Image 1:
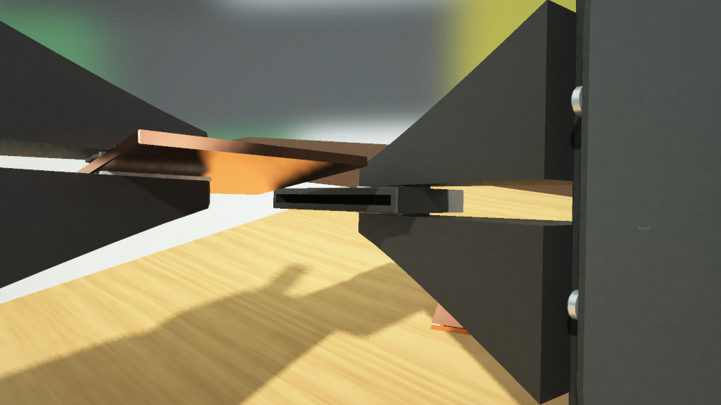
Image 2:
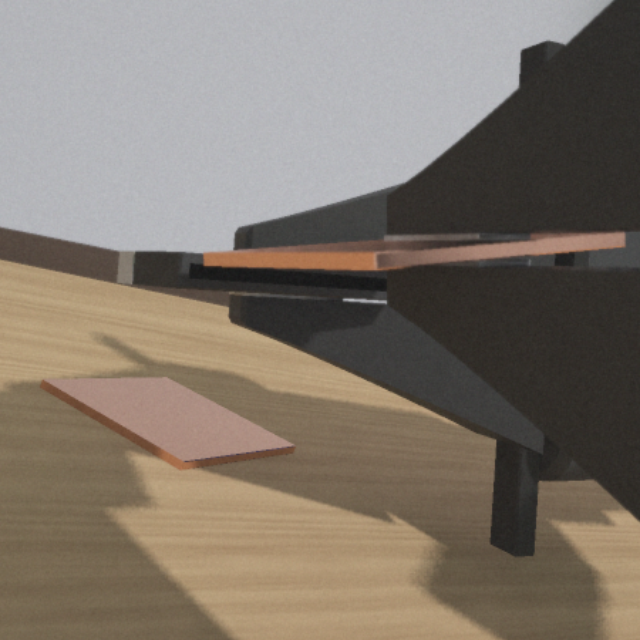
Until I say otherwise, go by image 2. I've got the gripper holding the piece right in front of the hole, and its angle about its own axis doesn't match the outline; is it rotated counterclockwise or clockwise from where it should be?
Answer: It's rotated 8.4° counterclockwise from where it should be.

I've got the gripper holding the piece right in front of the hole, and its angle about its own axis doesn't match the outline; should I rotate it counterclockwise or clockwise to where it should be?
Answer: Rotate it 8.4° clockwise.

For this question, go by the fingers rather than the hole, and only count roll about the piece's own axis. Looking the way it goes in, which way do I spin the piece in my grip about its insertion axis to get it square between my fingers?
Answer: Clockwise

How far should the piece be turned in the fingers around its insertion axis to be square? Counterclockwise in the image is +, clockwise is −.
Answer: -3.6°

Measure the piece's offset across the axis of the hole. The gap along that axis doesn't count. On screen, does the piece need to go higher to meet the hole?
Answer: No

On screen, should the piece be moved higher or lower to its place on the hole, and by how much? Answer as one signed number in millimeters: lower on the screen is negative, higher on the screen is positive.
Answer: -5 mm

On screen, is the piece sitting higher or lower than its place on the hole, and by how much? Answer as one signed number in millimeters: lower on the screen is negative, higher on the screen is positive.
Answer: +5 mm

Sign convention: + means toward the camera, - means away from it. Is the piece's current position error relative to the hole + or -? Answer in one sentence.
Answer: The error is +.
